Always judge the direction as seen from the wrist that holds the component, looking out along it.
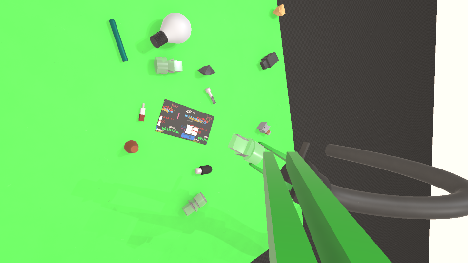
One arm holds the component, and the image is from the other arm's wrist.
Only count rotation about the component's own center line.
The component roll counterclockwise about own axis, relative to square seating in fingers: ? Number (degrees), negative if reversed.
-1
